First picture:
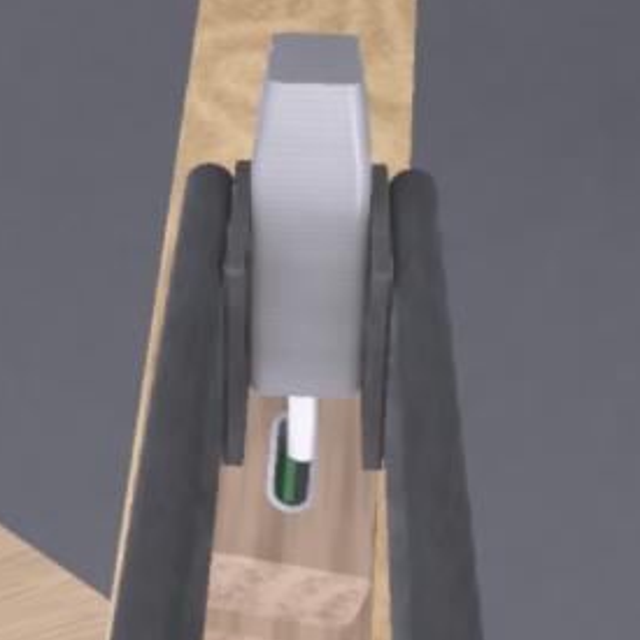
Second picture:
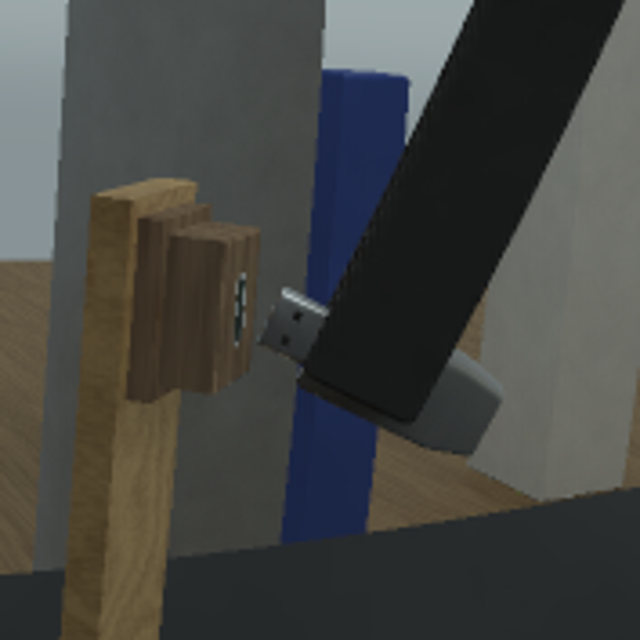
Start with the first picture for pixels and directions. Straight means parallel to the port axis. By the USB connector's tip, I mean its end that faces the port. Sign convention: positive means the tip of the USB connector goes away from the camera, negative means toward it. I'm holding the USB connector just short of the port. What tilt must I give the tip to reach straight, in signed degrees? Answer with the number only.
18
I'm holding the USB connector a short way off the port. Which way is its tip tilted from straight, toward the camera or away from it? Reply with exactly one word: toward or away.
toward
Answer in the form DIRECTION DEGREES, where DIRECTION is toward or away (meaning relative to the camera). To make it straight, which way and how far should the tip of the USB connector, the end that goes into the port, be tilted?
away 18
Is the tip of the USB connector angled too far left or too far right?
Too far right
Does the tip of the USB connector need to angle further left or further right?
Further left
